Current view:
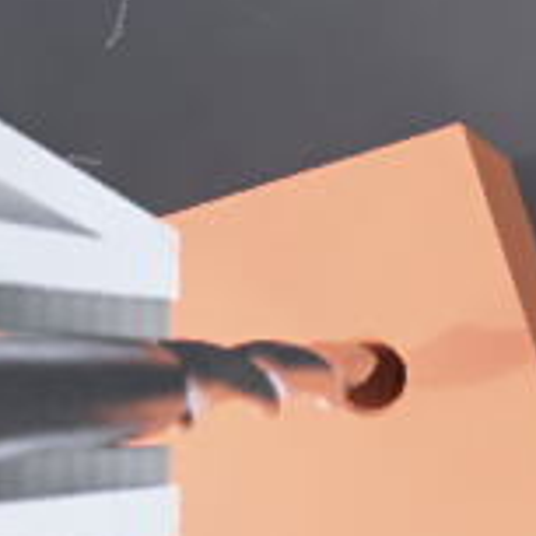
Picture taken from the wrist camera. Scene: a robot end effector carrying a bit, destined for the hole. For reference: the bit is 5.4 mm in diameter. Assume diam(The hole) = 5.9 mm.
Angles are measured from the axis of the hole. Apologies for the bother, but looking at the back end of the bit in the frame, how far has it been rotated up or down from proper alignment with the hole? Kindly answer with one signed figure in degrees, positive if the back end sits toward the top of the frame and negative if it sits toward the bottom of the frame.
-2°
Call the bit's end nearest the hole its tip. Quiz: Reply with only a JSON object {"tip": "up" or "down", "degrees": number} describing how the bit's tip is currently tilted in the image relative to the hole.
{"tip": "up", "degrees": 2}
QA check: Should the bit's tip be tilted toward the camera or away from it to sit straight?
The tip should be tilted 3° toward the camera.
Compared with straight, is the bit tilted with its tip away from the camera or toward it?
It's tilted with its tip away from the camera.
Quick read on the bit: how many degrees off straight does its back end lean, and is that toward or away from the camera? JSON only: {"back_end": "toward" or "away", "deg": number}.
{"back_end": "toward", "deg": 3}
